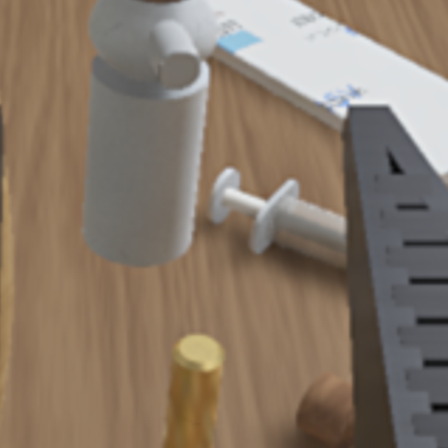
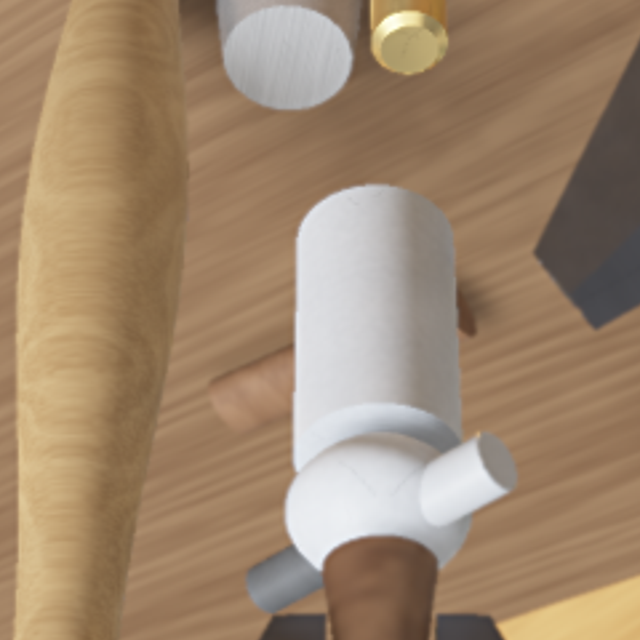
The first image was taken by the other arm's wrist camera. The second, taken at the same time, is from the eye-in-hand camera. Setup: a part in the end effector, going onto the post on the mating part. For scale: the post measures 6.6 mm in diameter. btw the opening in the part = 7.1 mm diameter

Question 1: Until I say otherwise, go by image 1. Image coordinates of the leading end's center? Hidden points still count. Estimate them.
(136,234)
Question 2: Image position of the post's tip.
(199,348)
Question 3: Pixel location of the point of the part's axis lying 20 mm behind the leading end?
(147,99)
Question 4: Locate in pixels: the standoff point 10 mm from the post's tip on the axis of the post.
(206,286)
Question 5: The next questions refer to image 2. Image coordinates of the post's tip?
(409,49)
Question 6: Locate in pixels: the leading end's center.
(375,241)
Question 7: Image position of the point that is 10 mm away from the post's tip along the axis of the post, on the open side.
(411,131)
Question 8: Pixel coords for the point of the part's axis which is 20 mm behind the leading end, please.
(377,418)
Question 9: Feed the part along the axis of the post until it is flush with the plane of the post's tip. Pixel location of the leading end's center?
(374,153)
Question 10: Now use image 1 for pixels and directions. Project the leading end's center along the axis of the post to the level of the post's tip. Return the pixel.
(131,302)
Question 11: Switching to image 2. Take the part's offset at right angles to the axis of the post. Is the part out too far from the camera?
Yes
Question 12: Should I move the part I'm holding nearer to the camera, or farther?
I should move it nearer.
